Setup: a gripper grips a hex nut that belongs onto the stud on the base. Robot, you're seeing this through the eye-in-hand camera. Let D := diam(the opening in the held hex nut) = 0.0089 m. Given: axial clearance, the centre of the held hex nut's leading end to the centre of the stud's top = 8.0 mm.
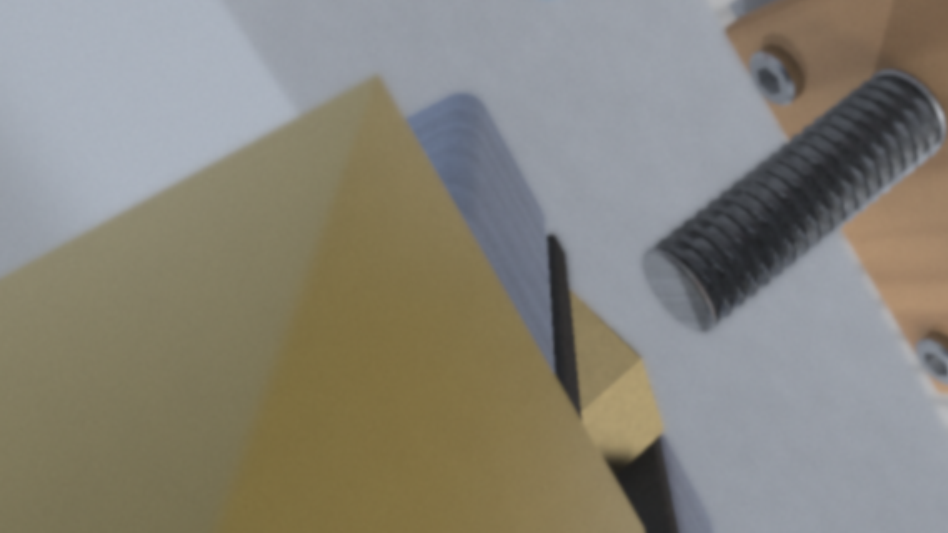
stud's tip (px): x=674, y=293
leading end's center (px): x=593, y=357
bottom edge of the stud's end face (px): x=707, y=334
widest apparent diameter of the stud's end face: 103 px
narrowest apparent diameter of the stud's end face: 39 px
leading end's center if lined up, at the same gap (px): x=593, y=357
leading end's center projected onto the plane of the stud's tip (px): x=674, y=293
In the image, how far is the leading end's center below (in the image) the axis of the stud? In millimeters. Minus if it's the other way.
0.0
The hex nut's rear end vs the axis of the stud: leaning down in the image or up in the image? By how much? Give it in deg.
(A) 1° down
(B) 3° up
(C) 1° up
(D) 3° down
D
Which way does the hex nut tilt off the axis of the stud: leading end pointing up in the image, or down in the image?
up
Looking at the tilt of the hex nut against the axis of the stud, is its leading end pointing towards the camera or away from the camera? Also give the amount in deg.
5° away
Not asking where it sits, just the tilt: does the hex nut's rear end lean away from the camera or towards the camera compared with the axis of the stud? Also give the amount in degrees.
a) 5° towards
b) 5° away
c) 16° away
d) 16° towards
a
